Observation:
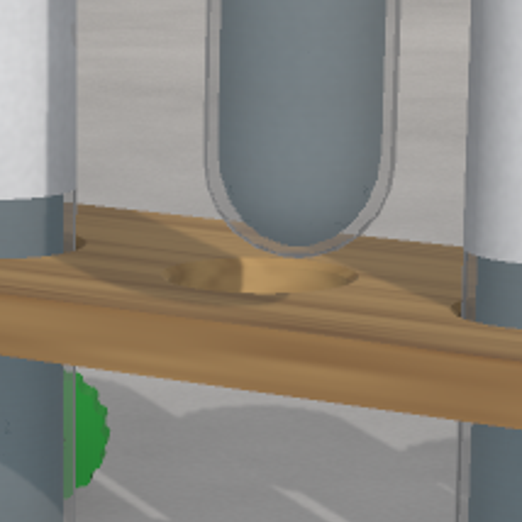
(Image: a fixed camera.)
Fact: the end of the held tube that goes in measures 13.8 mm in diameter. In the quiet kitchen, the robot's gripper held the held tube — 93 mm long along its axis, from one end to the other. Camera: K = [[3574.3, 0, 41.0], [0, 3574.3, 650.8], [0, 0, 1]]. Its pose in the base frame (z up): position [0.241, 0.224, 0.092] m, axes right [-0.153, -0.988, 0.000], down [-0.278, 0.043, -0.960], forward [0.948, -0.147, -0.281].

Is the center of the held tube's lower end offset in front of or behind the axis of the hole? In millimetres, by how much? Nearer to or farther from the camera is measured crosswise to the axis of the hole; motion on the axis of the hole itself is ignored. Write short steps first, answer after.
Leading end at [296, 255], hole at [259, 275]
Gap along the axis ≈ 5.2 mm
Pushed straight in, it lands at [295, 325]
Its miss has a component of 50.0 px toward the viewer
Scale that way ≈ 2.47 px/mm
Offset = 50.0 / 2.47 = 20.2 mm
Final answer: In front, 20.2 mm
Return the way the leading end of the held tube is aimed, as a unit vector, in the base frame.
[-0.01, 0.01, -1.00]
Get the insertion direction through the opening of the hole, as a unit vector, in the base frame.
[0.00, 0.00, -1.00]
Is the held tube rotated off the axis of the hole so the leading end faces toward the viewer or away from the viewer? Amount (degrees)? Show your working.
Leading end at [296, 255]
10 mm back along its center line: [300, 115]
If it were straight, that would be at [299, 116]
The difference has a component of 0.3 px away from the viewer
At about 1.92 px/mm, that's 0.3 / 1.92 = 0.2 mm
Its upper end leans asin(0.2 / 10) = 1° that way, so its leading end points toward the viewer
Final answer: Toward, 1°
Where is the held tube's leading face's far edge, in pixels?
[296, 252]
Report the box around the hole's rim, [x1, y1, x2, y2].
[167, 258, 350, 292]
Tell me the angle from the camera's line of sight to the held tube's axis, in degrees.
81°
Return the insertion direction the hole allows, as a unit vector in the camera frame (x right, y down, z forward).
[0.00, 0.96, 0.28]
